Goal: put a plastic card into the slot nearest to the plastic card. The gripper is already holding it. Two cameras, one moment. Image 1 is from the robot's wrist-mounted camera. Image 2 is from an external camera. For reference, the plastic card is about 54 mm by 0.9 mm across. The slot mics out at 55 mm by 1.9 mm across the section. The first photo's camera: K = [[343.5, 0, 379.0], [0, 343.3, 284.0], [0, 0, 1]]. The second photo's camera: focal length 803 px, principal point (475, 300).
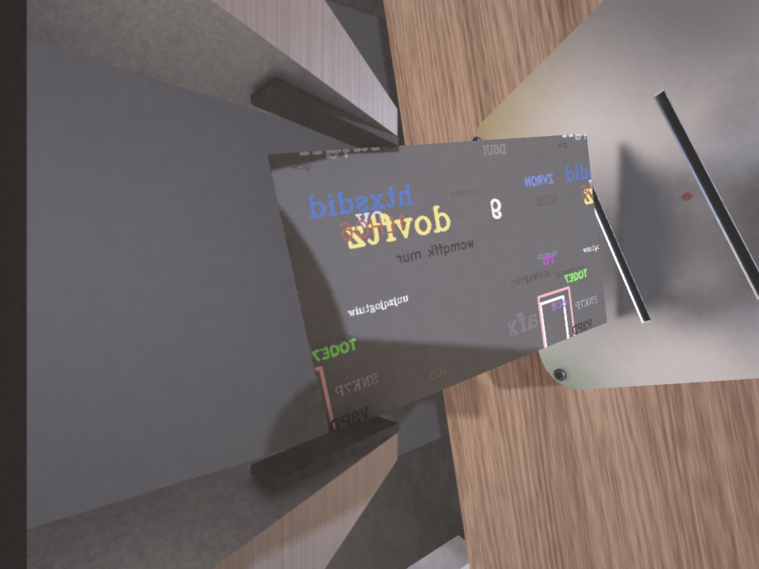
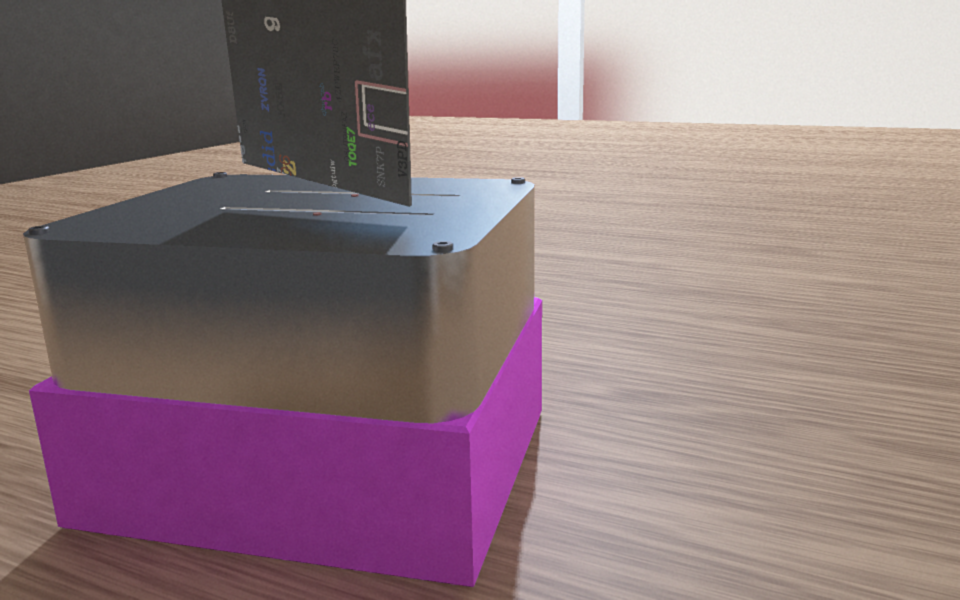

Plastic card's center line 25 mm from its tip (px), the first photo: (533, 246)
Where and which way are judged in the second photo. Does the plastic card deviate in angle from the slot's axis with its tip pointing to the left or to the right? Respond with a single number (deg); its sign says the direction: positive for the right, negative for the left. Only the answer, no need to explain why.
0
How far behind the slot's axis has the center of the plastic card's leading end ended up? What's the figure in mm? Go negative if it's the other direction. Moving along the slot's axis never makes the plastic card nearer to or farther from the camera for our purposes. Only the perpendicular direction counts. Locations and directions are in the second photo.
0
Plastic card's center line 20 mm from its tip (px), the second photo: (314, 100)
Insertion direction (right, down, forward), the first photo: [0.85, -0.10, 0.51]
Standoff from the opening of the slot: 7 mm
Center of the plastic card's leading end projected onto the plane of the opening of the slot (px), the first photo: (608, 230)
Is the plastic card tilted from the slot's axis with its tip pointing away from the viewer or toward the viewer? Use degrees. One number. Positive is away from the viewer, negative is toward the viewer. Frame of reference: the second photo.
10
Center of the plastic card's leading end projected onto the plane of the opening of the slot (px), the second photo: (323, 211)
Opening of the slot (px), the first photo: (607, 231)
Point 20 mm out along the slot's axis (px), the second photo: (317, 127)
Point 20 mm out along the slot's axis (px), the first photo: (569, 232)
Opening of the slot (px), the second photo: (324, 211)
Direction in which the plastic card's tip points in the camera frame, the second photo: [-0.01, 0.88, 0.47]
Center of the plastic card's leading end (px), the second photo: (321, 183)
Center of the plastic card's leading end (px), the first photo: (596, 231)
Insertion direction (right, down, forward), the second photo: [0.02, 0.95, 0.31]
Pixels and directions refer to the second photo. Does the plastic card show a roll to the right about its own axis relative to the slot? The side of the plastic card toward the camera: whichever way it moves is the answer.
No
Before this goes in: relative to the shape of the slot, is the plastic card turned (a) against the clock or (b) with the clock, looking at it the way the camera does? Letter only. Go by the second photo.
b
